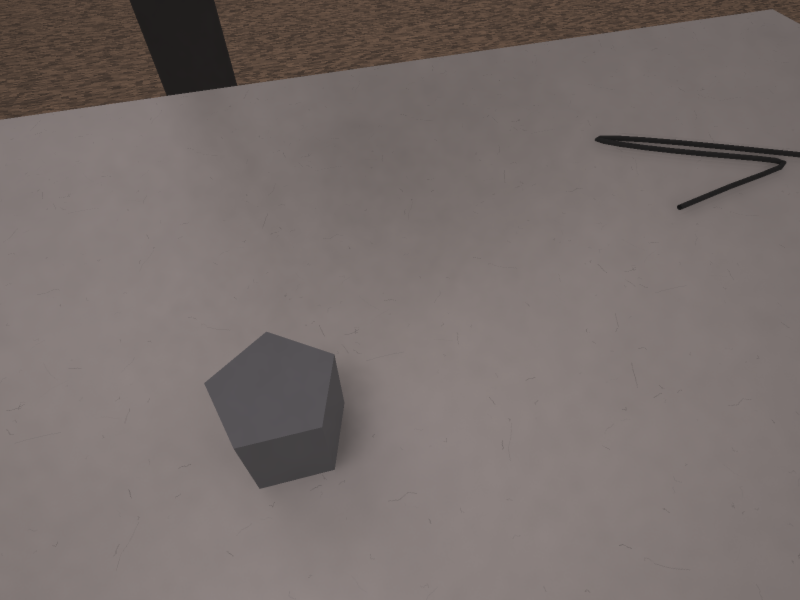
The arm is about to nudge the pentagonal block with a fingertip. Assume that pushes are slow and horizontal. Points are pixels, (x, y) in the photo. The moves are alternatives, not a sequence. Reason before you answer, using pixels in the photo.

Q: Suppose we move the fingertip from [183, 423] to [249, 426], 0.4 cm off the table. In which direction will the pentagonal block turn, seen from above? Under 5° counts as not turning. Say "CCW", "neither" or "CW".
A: Center of mass: [282, 411]
The line of the push goes through the center of mass.
That leaves almost no lever to turn it.
Answer: neither

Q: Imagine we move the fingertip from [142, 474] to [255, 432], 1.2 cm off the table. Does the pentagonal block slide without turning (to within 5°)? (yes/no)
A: Center of mass: [282, 411]
The line of the push goes through the center of mass.
That leaves almost no lever to turn it.
Answer: yes
